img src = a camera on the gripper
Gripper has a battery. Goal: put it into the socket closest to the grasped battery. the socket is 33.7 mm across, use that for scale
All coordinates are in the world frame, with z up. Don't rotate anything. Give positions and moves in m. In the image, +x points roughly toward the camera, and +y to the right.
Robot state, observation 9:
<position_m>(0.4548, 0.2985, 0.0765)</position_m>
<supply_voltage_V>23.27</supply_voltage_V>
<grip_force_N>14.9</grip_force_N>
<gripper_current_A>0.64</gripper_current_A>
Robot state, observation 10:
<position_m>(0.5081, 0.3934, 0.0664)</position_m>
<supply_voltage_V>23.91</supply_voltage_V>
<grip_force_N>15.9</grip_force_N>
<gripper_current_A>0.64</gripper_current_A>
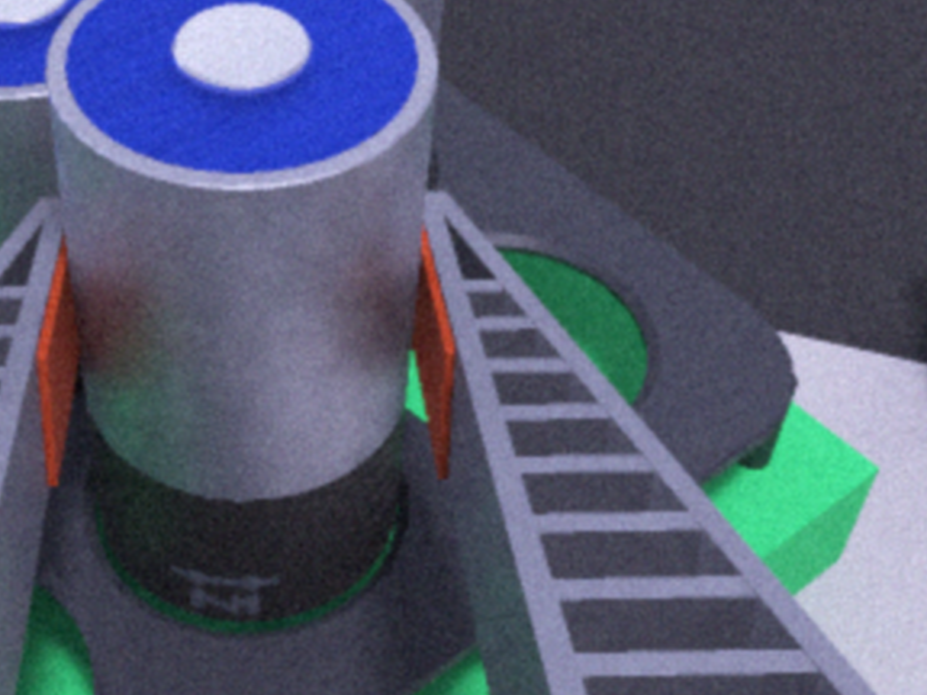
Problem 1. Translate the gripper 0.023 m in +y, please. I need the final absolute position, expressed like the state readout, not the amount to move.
(0.5081, 0.4164, 0.0664)
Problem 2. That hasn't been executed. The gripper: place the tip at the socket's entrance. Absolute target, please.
(0.5081, 0.3931, 0.0662)
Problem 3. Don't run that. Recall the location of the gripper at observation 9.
(0.4548, 0.2985, 0.0765)
